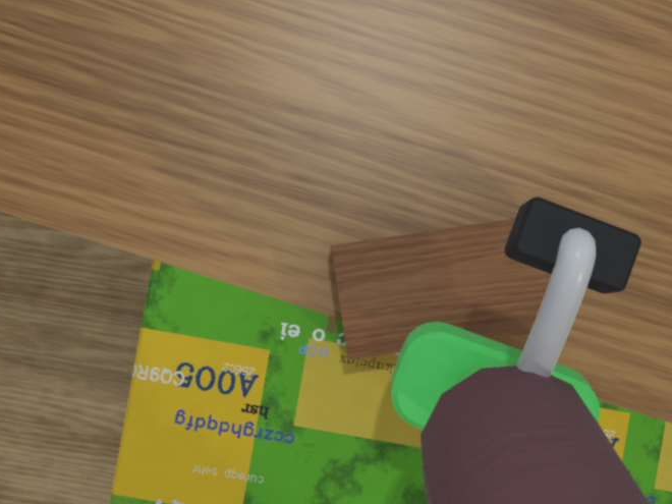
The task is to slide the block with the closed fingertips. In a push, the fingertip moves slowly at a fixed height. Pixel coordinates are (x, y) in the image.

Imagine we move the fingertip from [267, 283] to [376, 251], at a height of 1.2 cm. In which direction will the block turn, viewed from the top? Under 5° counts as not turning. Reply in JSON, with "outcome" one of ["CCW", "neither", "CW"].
{"outcome": "CW"}
